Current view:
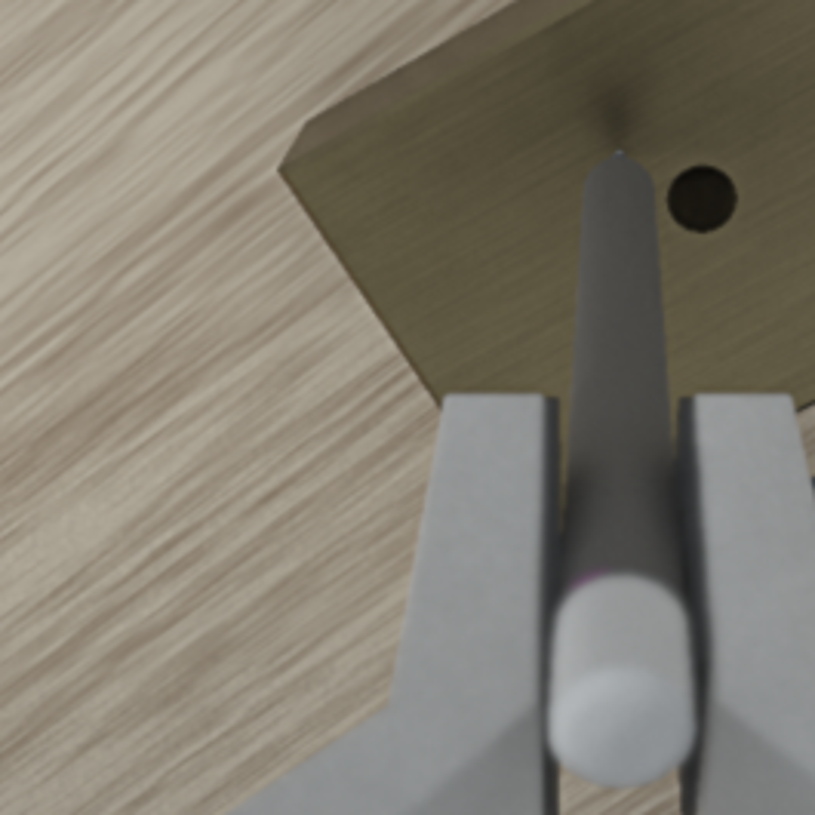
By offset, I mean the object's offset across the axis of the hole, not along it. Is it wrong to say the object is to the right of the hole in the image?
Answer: Yes

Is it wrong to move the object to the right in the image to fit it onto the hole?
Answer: No

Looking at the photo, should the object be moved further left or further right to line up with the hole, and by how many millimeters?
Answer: Further right, 9.7 mm

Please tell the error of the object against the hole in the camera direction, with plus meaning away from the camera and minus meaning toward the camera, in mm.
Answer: -7.4 mm
